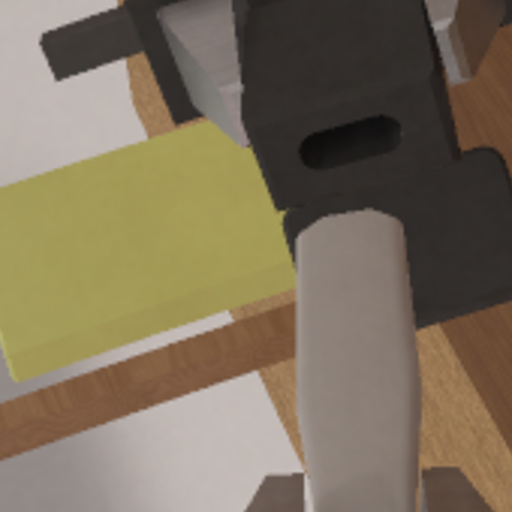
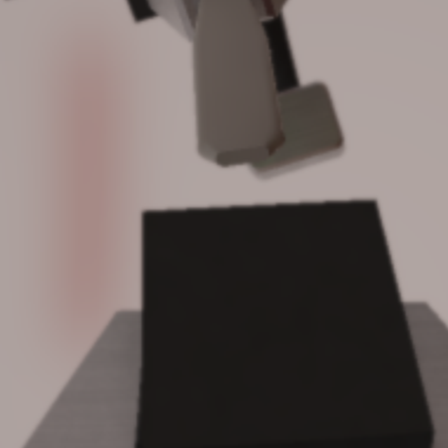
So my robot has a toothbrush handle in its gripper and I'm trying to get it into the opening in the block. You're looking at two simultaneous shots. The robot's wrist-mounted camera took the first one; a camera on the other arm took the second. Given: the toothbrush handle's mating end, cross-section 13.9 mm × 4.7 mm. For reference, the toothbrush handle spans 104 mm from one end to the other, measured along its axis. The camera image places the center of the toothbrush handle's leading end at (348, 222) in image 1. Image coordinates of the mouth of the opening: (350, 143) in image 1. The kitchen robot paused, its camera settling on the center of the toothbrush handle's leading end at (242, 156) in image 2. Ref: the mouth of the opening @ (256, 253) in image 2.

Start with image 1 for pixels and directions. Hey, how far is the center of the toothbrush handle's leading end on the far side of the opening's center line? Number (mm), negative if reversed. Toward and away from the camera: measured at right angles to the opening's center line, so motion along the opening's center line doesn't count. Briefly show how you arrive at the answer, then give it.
Leading end at (348, 222), opening at (350, 143)
Gap along the axis ≈ 29.5 mm
Pushed straight in, it lands at (340, 116)
Its miss has a component of 27.5 px nearer to the camera
Scale that way ≈ 5.93 px/mm
Offset = 27.5 / 5.93 = 4.6 mm
So: -4.6
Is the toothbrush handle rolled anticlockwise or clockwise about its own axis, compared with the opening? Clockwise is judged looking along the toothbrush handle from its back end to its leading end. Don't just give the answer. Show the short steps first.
Across its leading end, its midline runs from (317, 227) to (380, 217)
Matched to the opening, that would run from (318, 230) to (379, 213)
So it's rolled about 7° clockwise
So: clockwise
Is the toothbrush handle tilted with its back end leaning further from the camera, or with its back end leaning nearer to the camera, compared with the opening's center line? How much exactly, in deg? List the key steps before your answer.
If it were straight, the toothbrush handle would be seen about 32° from end-on
It's seen about 29° from end-on
Its back end leans 32 - 29 = 3° nearer to the camera, so its leading end points further from the camera
So: nearer, 3°
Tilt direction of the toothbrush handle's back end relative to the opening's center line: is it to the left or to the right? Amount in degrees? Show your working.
Leading end at (348, 222)
50 mm back along its center line: (362, 462)
If it were straight, that would be at (369, 479)
The difference has a component of 5.2 px to the left
At about 9.71 px/mm, that's 5.2 / 9.71 = 0.5 mm
Its back end leans asin(0.5 / 50) = 1° that way, so its leading end points to the right
So: left, 1°
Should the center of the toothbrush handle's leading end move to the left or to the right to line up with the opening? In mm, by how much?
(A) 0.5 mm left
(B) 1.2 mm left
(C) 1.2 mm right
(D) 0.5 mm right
C
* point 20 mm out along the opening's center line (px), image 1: (356, 213)
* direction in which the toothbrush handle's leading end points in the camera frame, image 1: [-0.05, -0.64, 0.77]
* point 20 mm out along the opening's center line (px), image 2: (247, 166)
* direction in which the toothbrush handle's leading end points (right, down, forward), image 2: [0.12, 0.63, -0.77]
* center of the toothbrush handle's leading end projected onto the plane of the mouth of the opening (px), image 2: (256, 281)
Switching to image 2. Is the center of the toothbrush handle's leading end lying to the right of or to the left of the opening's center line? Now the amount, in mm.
left, 0.5 mm
